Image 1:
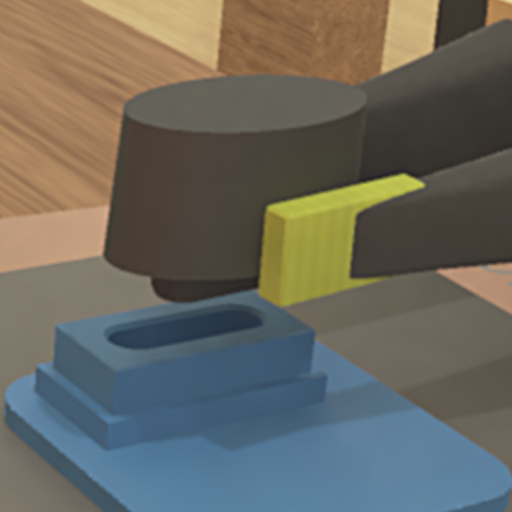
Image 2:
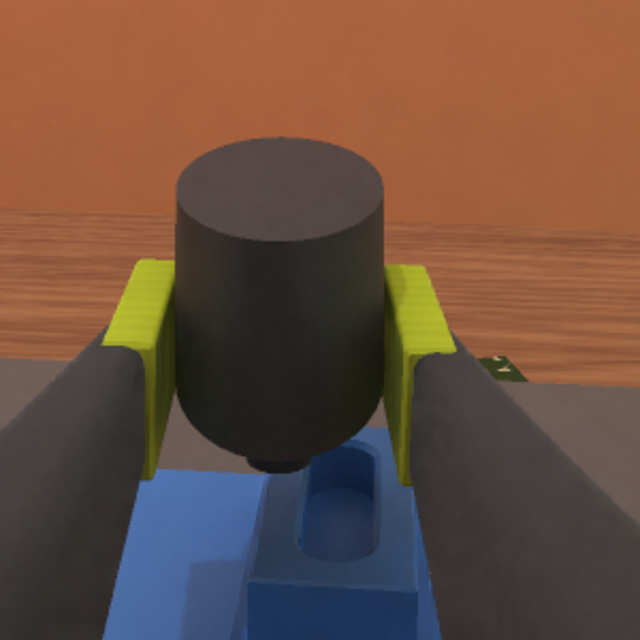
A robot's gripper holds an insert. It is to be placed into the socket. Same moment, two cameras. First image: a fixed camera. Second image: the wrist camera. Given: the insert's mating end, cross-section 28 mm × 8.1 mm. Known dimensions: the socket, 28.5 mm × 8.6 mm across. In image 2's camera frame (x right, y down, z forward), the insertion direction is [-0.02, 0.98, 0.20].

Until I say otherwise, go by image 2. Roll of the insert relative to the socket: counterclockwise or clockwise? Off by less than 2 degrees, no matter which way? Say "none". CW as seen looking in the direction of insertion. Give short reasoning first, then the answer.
Across its bottom, its midline runs from [248, 418] to [311, 418]
Matched to the socket, that would run from [248, 416] to [311, 419]
So it's rolled about 5° counterclockwise
So: Counterclockwise
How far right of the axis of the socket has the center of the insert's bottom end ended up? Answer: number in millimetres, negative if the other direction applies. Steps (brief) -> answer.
Bottom at [279, 418], socket at [340, 493]
Gap along the axis ≈ 10.4 mm
Pushed straight in, it lands at [278, 495]
Its miss has a component of 61.2 px left
Scale that way ≈ 8.0 px/mm
Offset = 61.2 / 8.0 = 7.6 mm
So: -7.6
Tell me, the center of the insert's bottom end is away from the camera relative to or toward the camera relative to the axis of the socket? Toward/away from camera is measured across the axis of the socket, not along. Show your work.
Image 2: bottom at [279, 418], socket at [340, 493]
Image 1: bottom at [225, 283], socket at [186, 326]
Let g be the gap along the axis, d the offset away from image 2's camera, and s the offset to the right in image 2
s ≈ -7.6 mm
In image 2 it looks 8.6 mm out along the axis: 0.87 g + 0.49 d + 0.01 s = 8.6
In image 1 it looks 5.4 mm across the axis (right is positive): -0.78 d - 0.63 s = 5.4
Solving: g = 10.4 mm, d = -0.8 mm
So: Toward
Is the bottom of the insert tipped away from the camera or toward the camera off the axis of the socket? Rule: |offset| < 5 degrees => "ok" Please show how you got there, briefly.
If it were straight, the insert would be seen about 64° from end-on
It's seen about 63° from end-on
Its rear end leans 64 - 63 = 1° toward the camera, so its bottom points away from the camera
So: ok
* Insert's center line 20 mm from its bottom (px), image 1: [240, 165]
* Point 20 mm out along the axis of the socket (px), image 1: [197, 211]
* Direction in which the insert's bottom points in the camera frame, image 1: [-0.10, 0.91, 0.40]
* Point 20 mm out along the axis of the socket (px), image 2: [343, 343]
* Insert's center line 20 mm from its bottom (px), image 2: [280, 263]
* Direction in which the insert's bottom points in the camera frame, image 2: [0.00, 0.97, 0.22]
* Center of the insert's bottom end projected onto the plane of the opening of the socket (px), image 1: [219, 343]
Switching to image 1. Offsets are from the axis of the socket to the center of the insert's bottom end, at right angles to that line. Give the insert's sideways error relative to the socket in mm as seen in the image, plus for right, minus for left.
+5.5 mm
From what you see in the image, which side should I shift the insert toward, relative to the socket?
The left
